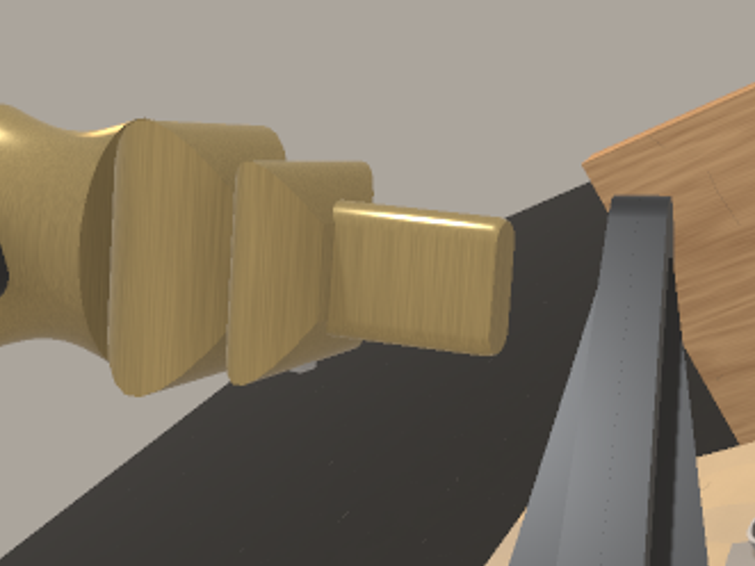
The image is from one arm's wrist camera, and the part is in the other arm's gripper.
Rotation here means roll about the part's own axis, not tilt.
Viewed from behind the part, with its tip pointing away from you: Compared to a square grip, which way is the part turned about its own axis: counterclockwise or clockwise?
Counterclockwise

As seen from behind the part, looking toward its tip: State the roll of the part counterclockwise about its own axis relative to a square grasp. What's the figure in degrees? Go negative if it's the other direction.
19

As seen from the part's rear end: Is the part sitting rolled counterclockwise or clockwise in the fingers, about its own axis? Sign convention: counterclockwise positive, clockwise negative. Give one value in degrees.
19

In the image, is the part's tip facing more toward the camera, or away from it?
Toward

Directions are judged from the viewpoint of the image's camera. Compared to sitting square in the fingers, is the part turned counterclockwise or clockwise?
Clockwise
